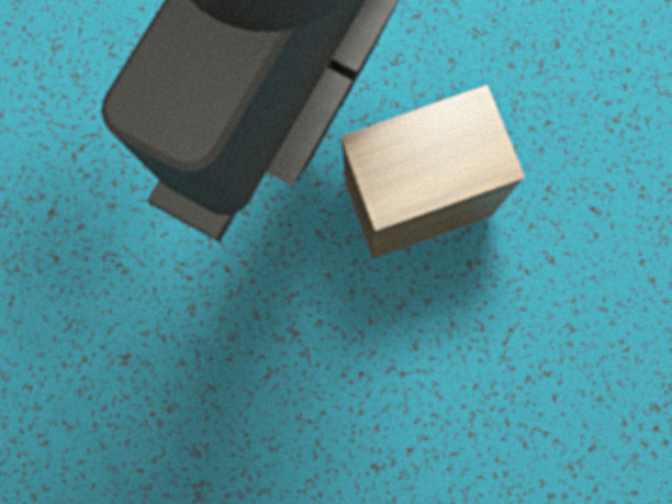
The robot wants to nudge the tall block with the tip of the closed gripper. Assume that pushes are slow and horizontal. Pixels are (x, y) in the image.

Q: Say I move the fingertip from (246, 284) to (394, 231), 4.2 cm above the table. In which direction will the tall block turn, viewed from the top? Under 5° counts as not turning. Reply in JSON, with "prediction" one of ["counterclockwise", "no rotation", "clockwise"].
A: {"prediction": "counterclockwise"}
